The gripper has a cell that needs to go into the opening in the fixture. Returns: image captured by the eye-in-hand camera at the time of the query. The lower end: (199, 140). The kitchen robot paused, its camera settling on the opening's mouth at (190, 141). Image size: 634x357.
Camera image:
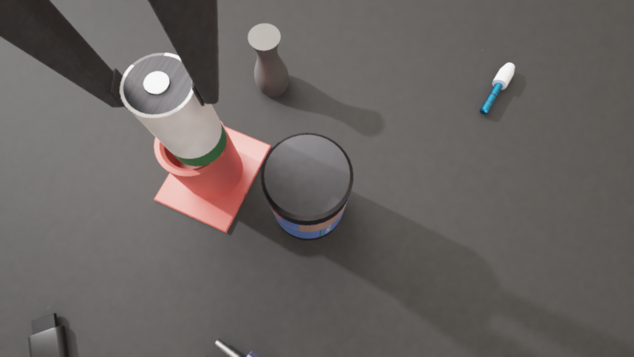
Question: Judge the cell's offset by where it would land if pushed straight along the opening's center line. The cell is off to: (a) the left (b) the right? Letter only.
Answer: b
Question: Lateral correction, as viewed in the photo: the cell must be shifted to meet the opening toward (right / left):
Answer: Left
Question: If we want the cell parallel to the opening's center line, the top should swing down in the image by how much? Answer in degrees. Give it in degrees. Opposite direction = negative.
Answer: 0
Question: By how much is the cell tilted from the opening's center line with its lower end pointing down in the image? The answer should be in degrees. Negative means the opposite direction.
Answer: 0
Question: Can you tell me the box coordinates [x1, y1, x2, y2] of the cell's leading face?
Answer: [171, 116, 226, 166]
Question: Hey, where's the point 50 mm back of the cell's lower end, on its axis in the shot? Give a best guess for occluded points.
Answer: (167, 97)
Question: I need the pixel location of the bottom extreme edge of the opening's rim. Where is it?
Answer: (187, 168)
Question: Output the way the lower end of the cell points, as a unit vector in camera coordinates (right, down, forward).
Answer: [-0.01, 0.31, 0.95]
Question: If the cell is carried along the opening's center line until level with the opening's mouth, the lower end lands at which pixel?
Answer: (199, 141)
